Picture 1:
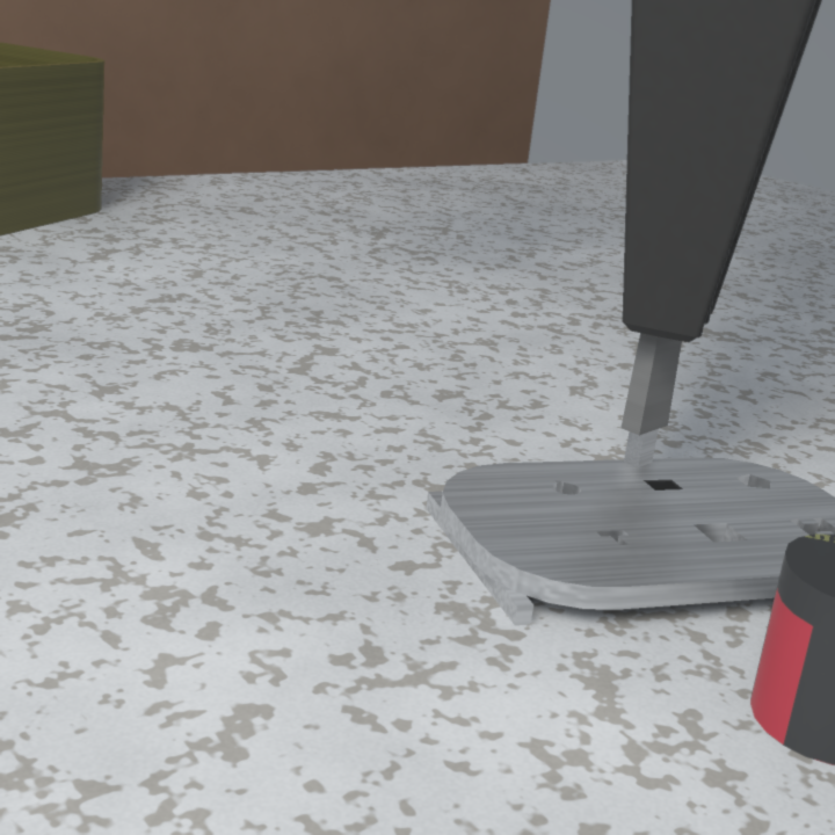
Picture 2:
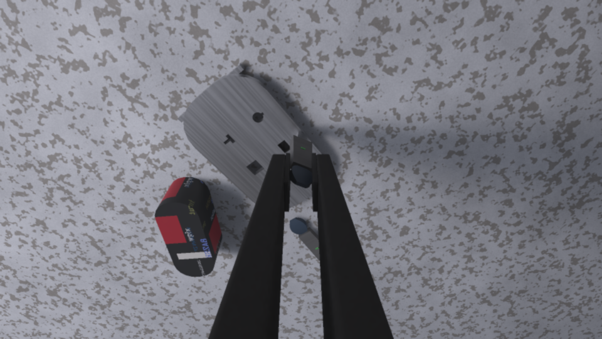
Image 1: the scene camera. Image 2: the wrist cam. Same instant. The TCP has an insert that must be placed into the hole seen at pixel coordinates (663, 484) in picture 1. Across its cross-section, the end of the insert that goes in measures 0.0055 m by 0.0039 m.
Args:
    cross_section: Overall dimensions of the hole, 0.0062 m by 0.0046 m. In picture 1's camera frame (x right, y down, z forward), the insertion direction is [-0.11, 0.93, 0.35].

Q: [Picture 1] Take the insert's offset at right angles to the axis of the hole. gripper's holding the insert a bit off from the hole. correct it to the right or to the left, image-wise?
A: to the right
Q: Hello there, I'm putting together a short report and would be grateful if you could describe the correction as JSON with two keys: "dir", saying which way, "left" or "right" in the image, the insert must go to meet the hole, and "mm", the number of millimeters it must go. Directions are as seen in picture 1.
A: {"dir": "right", "mm": 6}
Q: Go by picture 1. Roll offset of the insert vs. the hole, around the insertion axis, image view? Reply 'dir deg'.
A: ccw 27
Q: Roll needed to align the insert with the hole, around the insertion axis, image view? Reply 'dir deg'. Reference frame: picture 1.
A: cw 27
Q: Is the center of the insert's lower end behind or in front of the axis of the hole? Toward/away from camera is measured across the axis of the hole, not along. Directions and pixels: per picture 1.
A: behind
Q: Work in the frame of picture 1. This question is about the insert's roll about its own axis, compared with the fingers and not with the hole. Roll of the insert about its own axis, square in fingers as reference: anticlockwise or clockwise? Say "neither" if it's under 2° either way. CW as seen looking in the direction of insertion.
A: clockwise
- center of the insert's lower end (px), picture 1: [637, 462]
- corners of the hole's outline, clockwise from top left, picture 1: [645, 480], [670, 480], [681, 488], [655, 489]
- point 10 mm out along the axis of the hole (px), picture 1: [671, 441]
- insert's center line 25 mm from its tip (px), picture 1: [658, 354]
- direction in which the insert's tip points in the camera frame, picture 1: [-0.11, 0.93, 0.35]
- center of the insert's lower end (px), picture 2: [301, 135]
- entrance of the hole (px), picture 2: [284, 146]
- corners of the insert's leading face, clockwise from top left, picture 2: [298, 130], [307, 134], [304, 140], [295, 136]
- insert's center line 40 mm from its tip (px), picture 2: [301, 173]
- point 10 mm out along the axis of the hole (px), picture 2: [283, 155]
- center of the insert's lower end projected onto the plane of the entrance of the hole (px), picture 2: [301, 135]
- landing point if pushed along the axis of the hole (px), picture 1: [637, 462]
